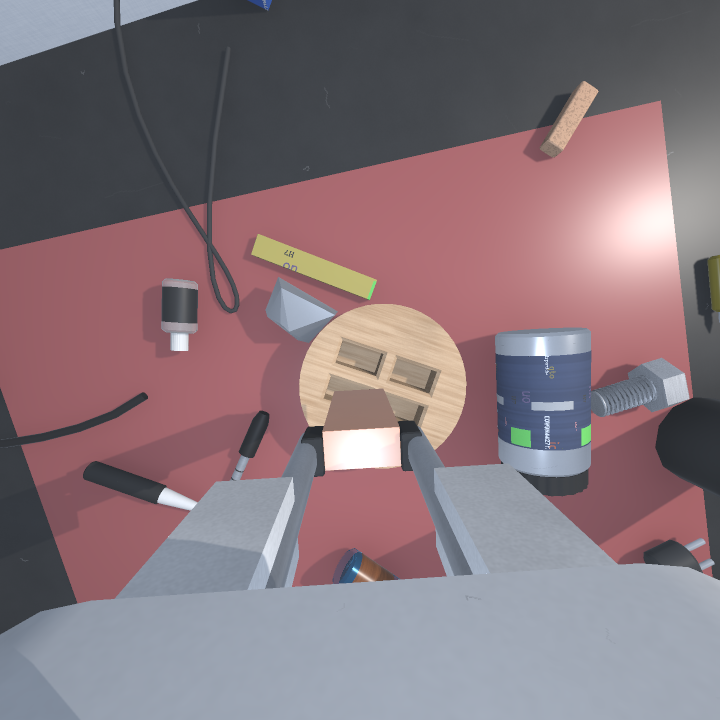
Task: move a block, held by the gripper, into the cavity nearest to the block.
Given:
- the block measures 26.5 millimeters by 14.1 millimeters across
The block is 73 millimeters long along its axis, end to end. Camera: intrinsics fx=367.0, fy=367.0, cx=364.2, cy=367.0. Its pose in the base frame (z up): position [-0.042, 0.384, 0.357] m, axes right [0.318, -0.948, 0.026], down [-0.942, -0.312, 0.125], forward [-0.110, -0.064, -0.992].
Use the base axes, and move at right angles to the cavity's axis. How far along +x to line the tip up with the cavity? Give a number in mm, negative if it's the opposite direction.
-5.8

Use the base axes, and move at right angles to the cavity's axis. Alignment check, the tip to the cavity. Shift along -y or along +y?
+y

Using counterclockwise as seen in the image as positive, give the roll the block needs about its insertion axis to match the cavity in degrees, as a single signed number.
-22

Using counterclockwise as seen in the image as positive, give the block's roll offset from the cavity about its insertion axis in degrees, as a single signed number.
22

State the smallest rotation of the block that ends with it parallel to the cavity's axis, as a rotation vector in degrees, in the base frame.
[0, 0, 0]

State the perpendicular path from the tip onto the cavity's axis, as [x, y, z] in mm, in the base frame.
[-5.8, 5.8, 0.0]

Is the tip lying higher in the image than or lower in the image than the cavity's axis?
Higher

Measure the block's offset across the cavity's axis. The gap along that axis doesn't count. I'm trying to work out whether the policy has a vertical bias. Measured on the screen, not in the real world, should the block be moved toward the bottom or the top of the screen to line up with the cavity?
Bottom
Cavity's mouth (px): (347, 394)
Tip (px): (359, 402)
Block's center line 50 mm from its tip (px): (361, 429)
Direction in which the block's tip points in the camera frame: [-0.03, -0.12, 0.99]
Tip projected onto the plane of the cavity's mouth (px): (358, 388)
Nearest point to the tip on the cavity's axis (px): (345, 409)
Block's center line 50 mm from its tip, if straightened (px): (361, 429)
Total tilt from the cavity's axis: 0 deg
